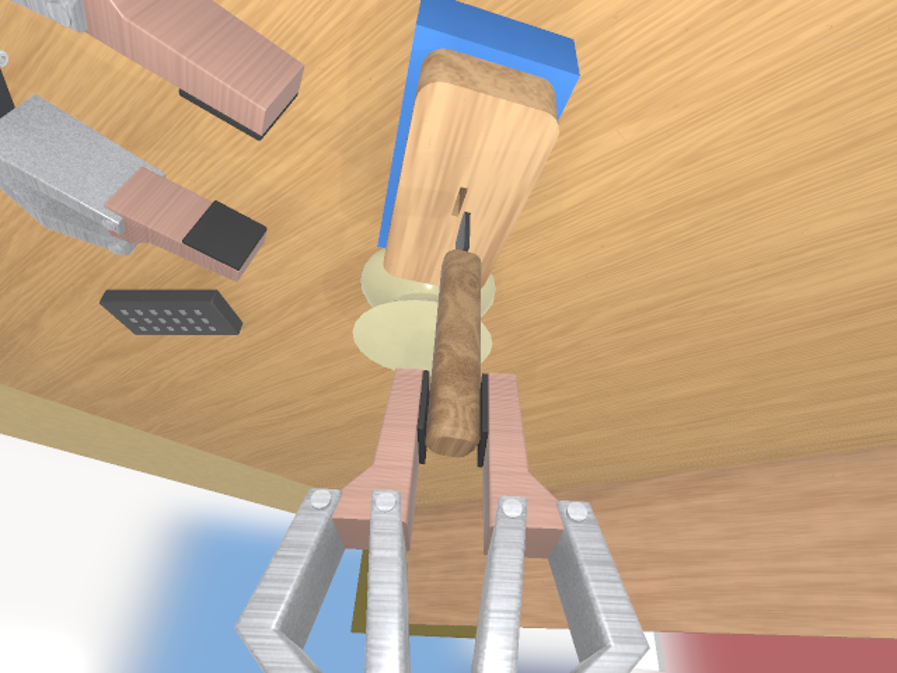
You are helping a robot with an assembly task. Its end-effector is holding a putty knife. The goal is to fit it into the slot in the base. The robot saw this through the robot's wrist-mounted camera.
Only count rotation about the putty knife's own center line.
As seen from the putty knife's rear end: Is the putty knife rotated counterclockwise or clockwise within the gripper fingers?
Clockwise

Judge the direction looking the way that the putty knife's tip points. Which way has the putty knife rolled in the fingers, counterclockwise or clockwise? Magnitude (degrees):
Clockwise, 14°

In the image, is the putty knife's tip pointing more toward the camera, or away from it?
Away
